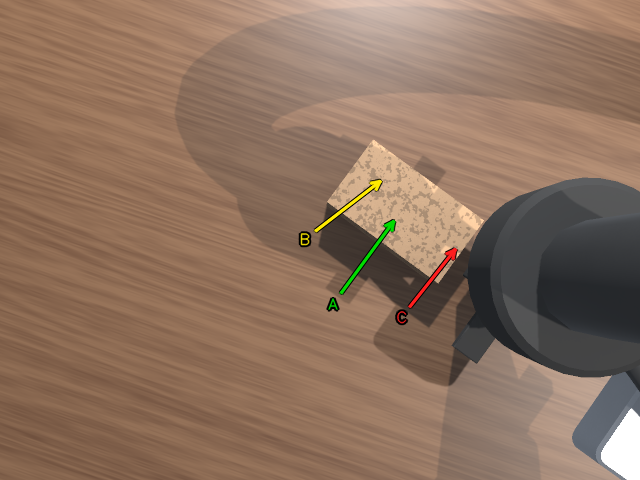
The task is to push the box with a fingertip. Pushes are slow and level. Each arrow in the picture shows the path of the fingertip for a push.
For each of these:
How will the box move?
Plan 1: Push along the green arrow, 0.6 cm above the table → It slides along with almost no turn.
